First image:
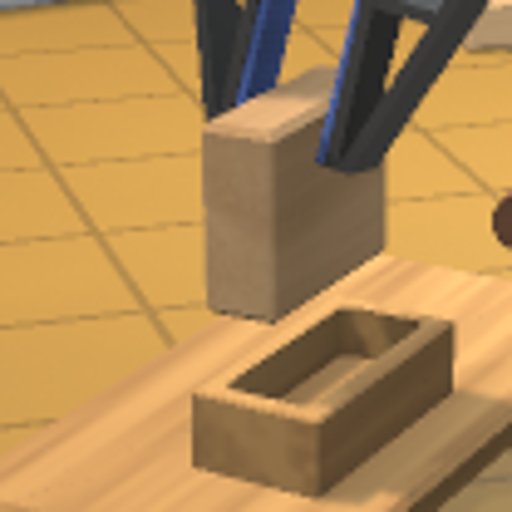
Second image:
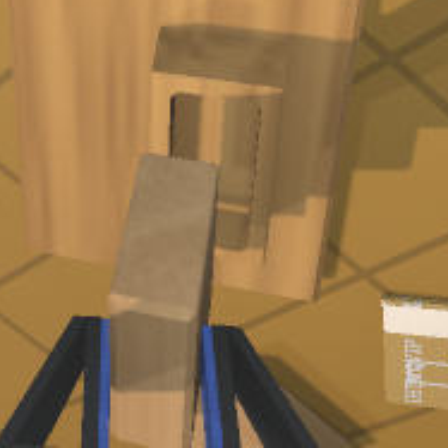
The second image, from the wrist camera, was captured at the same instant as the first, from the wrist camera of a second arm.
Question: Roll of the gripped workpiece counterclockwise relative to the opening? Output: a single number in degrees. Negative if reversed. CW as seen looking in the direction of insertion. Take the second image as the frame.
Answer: 0
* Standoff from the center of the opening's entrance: 9.0 mm
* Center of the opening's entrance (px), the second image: (210, 175)
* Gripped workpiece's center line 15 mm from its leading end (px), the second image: (161, 320)
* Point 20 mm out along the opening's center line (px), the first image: (328, 200)
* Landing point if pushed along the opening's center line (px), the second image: (185, 176)

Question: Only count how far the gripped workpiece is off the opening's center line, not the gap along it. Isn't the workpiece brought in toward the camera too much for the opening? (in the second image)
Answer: No

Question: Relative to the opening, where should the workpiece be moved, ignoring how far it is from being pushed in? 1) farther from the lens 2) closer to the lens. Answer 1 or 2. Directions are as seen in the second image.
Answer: 2
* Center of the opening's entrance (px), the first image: (327, 354)
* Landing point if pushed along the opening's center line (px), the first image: (298, 351)
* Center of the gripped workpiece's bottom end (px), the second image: (178, 226)
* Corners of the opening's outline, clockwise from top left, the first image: (222, 387), (344, 304), (426, 322), (309, 408)
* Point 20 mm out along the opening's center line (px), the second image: (196, 294)

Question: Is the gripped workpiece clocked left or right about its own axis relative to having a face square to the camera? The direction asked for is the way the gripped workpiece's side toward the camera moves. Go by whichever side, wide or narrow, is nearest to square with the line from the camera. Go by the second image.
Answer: Left
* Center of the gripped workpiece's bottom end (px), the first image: (299, 283)

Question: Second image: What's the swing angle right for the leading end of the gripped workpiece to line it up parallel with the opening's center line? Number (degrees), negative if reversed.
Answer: -1
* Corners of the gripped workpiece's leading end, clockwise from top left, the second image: (148, 151), (213, 162), (206, 295), (146, 283)
